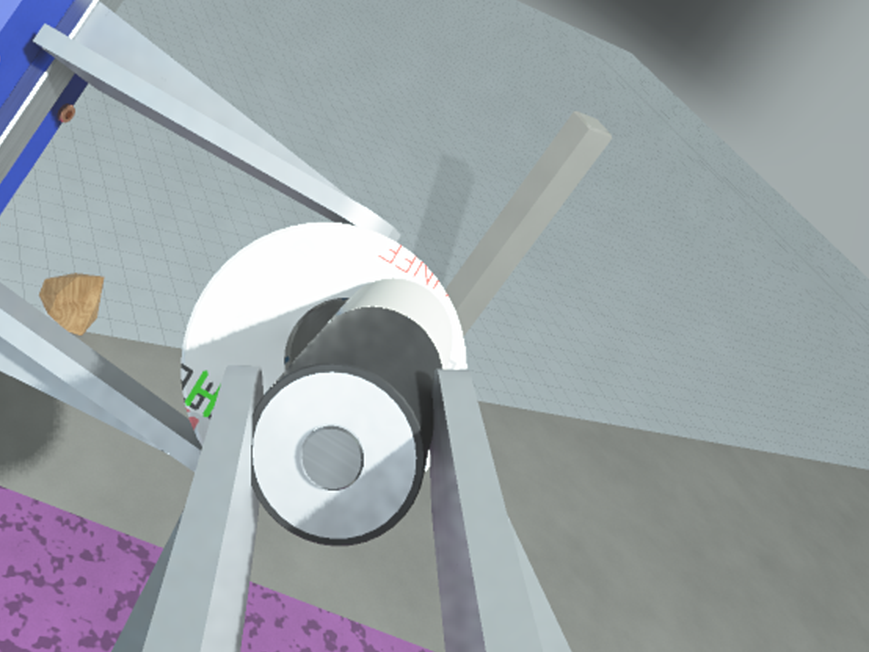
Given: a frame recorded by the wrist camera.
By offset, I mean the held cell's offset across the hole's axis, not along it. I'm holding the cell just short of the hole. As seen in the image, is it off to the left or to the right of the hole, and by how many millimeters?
To the right, 8.8 mm
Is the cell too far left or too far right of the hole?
right
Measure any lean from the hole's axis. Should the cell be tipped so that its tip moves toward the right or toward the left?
Its tip should move toward the left.
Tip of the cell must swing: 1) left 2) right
1
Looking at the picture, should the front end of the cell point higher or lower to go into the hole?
lower
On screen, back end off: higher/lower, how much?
Lower, 10°
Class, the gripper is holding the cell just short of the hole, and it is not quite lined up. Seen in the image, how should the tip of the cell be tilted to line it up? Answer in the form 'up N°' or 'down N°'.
down 10°
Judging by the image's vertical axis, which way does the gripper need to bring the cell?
Down
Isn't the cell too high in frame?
Yes
